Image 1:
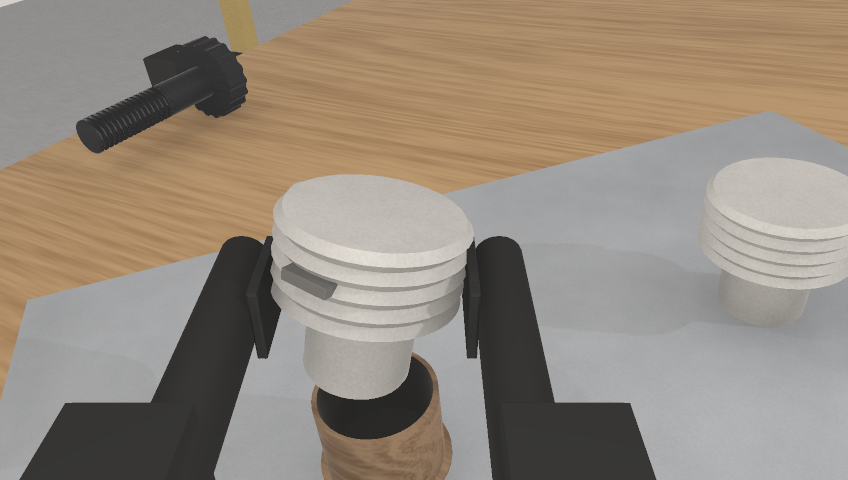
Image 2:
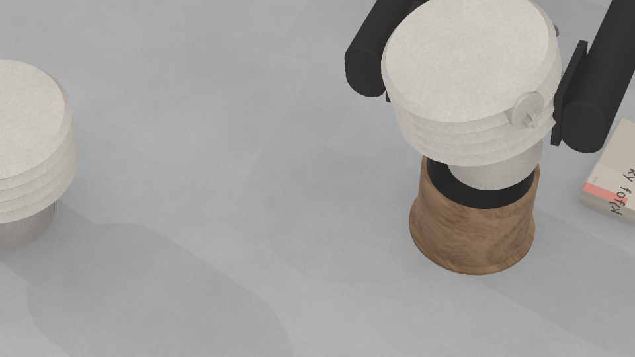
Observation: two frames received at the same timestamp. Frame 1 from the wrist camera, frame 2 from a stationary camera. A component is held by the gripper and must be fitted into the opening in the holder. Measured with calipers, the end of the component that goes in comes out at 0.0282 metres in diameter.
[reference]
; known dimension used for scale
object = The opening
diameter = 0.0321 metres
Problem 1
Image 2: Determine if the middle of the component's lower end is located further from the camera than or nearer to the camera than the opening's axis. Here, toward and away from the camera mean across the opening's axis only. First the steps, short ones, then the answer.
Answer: Image 2: tip at (495, 153), opening at (480, 167)
Image 1: tip at (356, 366), opening at (374, 391)
Let g be the gap along the axis, d the offset away from image 2's camera, and s the offset to the right in image 2
s ≈ 3.5 mm
In image 2 it looks 4.6 mm out along the axis: 0.66 g + 0.75 d = 4.6
In image 1 it looks 7.5 mm out along the axis: 0.68 g - 0.73 d - 0.02 s = 7.5
Solving: g = 9.1 mm, d = -1.9 mm
Answer: nearer

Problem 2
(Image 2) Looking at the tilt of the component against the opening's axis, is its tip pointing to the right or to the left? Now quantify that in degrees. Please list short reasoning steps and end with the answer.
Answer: Tip at (495, 153)
30 mm back along its center line: (476, 86)
If it were straight, that would be at (507, 80)
The difference has a component of 28.9 px to the left
At about 3.66 px/mm, that's 28.9 / 3.66 = 7.9 mm
Its rear end leans asin(7.9 / 30) = 15° that way, so its tip points to the right
Answer: right, 15°

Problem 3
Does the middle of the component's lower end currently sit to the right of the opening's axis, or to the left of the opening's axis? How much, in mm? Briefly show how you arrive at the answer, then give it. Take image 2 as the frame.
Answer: Tip at (495, 153), opening at (480, 167)
Gap along the axis ≈ 9.0 mm
Pushed straight in, it lands at (491, 173)
Its miss has a component of 12.1 px to the right
Scale that way ≈ 3.41 px/mm
Offset = 12.1 / 3.41 = 3.5 mm
Answer: right, 3.5 mm

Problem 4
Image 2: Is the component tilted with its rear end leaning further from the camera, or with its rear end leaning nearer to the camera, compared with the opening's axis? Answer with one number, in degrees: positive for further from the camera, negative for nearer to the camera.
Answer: -5

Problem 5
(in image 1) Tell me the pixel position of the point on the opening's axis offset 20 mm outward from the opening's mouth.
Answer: (364, 337)

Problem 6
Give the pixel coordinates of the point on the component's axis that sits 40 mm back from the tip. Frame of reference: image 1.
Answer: (373, 232)

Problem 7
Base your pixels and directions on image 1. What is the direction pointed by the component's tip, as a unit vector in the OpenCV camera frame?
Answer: [-0.15, 0.89, 0.44]

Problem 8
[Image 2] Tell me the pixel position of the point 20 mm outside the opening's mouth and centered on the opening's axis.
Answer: (487, 121)

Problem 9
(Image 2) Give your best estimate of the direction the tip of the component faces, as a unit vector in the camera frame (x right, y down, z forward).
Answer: [0.26, 0.60, 0.76]

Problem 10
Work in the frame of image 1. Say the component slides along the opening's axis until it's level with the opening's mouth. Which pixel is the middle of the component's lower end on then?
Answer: (361, 389)
